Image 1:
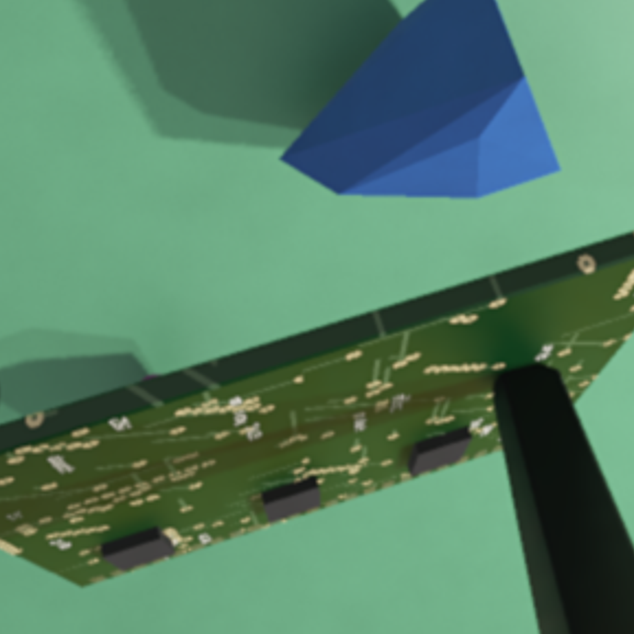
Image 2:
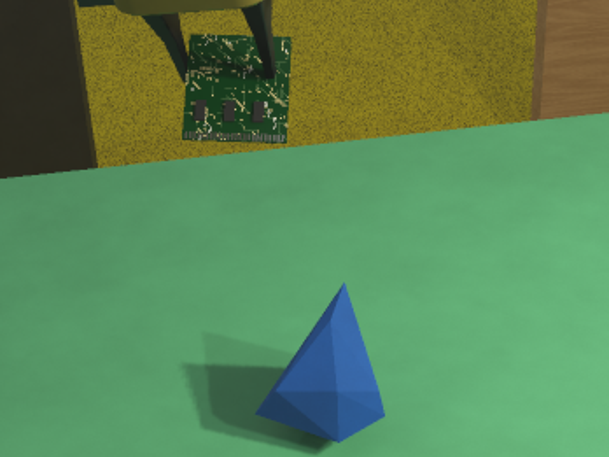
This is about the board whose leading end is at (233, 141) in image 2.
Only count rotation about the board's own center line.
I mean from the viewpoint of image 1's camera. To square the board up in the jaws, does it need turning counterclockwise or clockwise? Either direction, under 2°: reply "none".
Clockwise
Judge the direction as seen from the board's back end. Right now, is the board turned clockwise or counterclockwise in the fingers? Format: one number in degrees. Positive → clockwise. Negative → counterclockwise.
-15
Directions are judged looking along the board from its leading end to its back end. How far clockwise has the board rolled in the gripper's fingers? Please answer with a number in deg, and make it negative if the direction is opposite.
15
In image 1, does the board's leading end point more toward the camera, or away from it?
Away
